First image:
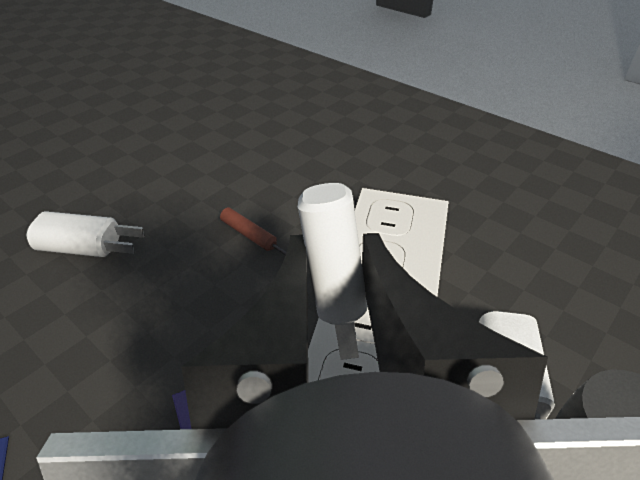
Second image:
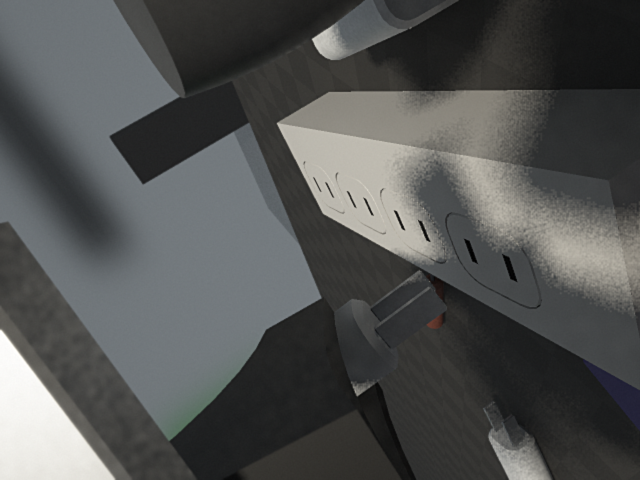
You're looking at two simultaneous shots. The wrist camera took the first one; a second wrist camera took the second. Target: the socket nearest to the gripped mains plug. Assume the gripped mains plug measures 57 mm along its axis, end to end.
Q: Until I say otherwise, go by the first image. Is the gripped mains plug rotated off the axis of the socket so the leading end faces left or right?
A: Right
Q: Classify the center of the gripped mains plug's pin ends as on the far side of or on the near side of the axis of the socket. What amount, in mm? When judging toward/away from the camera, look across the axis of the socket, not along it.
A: 6.0 mm to the far side
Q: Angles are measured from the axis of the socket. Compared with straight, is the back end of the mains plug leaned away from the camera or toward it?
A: Away from the camera
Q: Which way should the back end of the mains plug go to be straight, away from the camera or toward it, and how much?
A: Toward the camera, 18.1 degrees.
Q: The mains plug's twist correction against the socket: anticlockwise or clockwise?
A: The twist correction is clockwise.
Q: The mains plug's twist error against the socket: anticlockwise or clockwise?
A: The twist error is anticlockwise.
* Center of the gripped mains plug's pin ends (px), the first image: (348, 347)
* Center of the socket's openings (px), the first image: (349, 381)
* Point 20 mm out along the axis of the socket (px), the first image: (351, 349)
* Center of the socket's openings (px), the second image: (489, 259)
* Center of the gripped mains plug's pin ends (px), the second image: (433, 288)
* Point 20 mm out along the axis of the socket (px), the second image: (419, 309)
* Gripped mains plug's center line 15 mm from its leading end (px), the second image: (382, 325)
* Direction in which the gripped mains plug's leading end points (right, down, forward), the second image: [0.77, -0.61, -0.18]
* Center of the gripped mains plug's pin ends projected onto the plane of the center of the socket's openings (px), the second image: (474, 258)
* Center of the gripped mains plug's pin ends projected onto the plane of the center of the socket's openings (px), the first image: (347, 367)
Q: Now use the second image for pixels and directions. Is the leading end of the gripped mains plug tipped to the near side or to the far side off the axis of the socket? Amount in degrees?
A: 21.0° to the near side
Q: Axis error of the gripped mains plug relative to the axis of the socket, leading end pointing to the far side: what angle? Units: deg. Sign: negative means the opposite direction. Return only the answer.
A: -21.0
